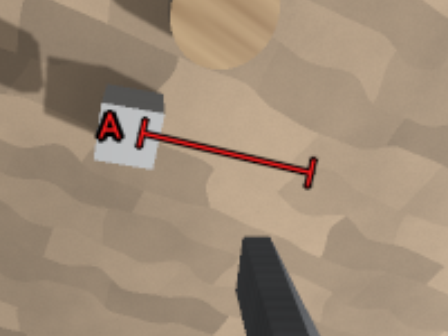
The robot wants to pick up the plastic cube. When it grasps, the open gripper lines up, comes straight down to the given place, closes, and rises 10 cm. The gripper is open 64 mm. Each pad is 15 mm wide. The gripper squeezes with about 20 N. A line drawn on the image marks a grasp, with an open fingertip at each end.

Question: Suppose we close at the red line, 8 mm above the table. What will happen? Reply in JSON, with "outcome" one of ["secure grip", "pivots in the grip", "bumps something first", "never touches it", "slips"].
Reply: {"outcome": "bumps something first"}
